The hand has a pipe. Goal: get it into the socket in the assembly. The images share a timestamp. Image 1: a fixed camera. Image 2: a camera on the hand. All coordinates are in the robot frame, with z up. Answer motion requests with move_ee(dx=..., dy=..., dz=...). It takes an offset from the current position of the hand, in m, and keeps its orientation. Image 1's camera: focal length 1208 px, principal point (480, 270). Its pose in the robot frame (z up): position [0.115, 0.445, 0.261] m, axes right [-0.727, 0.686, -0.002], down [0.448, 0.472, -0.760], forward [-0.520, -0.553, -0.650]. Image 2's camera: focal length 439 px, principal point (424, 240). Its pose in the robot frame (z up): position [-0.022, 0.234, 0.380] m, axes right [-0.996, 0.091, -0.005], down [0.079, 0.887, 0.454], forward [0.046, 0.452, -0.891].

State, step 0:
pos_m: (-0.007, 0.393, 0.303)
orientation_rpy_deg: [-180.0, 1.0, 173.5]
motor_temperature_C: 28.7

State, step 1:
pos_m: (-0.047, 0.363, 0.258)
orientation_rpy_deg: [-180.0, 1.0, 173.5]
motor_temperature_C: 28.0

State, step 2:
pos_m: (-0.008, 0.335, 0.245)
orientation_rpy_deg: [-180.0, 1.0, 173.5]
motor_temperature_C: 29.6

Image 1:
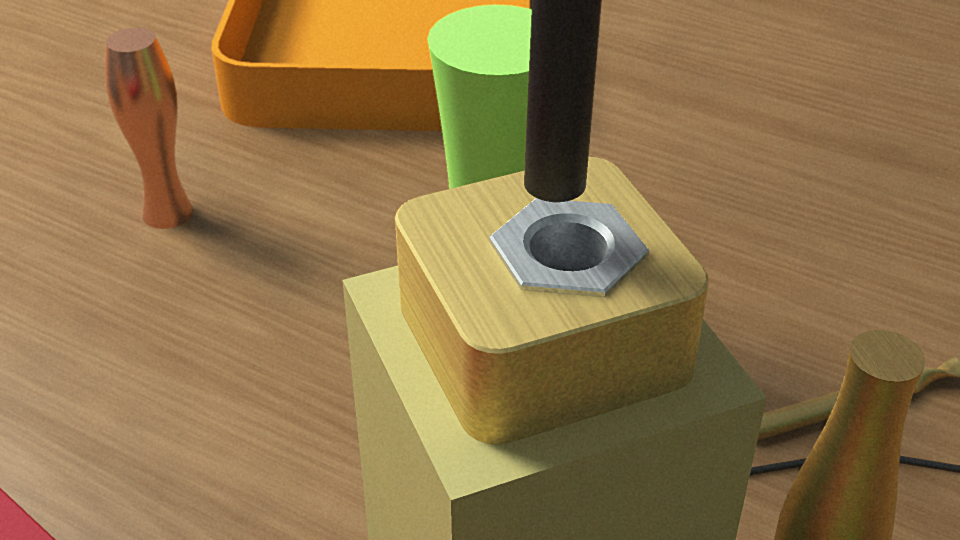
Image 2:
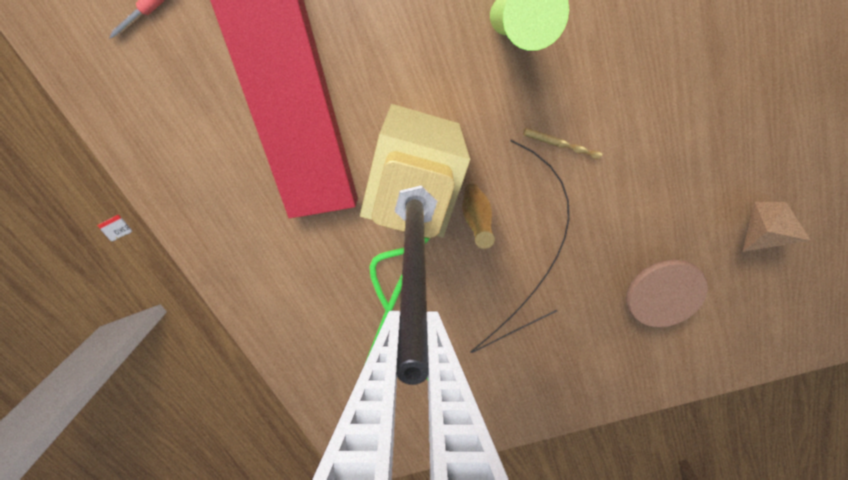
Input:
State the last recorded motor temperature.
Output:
29.6 C
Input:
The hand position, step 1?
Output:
(-0.047, 0.363, 0.258)
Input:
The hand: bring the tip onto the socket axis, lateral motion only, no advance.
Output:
move_ee(dx=0.000, dy=0.004, dz=0.000)
